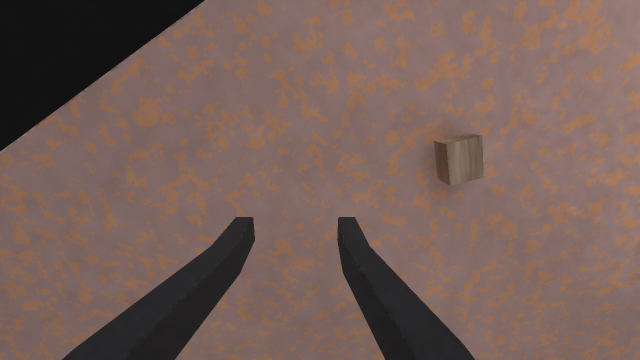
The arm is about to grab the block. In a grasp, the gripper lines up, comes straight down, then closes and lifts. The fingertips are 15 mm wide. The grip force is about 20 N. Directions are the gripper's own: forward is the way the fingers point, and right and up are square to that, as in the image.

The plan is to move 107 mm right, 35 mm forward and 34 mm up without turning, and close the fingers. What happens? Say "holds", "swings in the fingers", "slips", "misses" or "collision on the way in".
holds

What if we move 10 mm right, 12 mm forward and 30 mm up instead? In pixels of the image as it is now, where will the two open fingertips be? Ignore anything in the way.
[273, 171] and [355, 172]

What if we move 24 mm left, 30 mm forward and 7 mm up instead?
[228, 196] and [298, 196]

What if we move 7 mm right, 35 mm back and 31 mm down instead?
[255, 330] and [357, 329]
